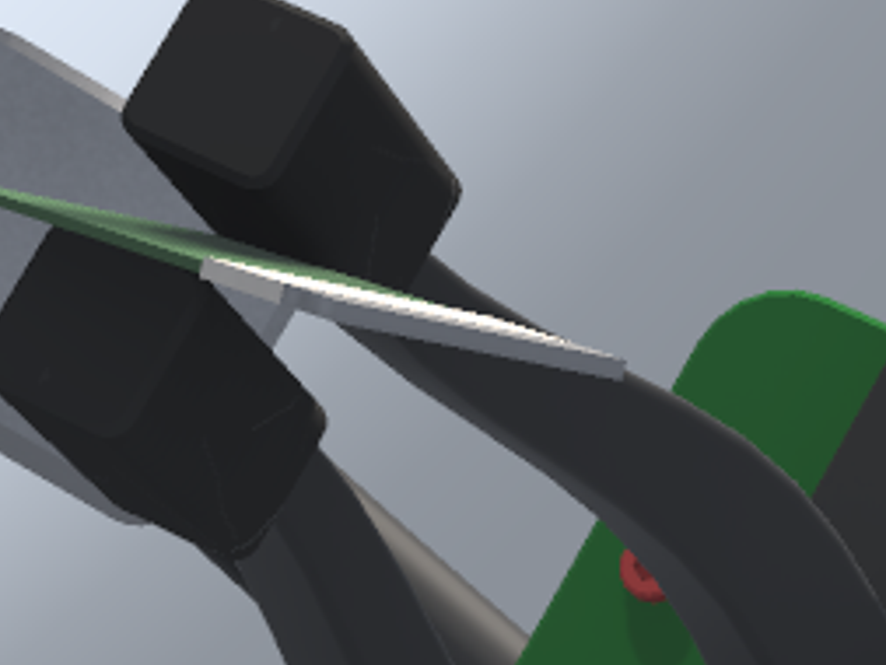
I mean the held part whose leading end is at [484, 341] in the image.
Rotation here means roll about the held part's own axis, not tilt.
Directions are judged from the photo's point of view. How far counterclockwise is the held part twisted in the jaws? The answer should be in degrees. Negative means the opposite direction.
21
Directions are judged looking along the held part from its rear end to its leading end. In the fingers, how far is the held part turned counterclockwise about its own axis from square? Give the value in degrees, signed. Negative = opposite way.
-21
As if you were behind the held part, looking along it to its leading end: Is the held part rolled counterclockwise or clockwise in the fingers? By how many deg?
21 degrees clockwise
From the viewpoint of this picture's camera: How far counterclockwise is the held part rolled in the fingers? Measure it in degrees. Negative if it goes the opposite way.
21
